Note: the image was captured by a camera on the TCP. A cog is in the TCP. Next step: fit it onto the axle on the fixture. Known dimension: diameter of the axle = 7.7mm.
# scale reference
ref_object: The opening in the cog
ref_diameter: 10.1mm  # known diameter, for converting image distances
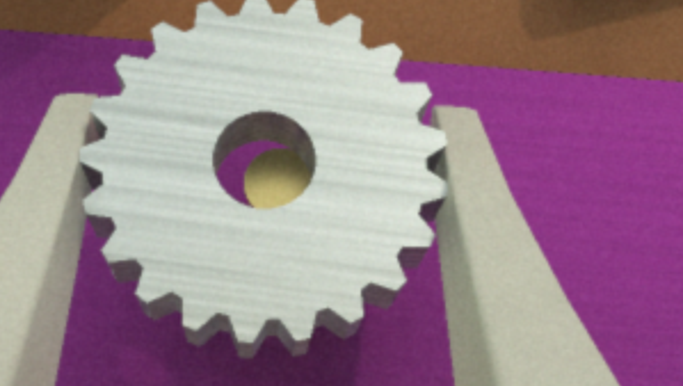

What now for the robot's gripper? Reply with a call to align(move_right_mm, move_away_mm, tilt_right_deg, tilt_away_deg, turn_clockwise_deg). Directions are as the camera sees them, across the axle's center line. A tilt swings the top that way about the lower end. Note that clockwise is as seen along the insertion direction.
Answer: align(1.8, 1.0, -3, 0, 0)
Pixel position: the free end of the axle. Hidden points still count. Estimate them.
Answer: (280, 182)
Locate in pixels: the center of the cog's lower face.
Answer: (263, 186)
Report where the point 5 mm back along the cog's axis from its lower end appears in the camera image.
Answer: (263, 171)
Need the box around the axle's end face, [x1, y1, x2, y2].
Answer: [244, 148, 316, 217]
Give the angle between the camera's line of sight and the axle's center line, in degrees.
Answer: 17°
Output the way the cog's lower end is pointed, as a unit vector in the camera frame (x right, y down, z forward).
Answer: [-0.01, 0.33, 0.95]
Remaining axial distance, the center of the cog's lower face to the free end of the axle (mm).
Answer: 2 mm
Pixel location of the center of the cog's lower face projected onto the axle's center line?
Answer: (279, 175)
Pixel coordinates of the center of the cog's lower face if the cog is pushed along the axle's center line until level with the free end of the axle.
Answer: (264, 192)
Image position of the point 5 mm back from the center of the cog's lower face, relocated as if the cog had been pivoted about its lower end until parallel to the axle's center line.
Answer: (261, 171)
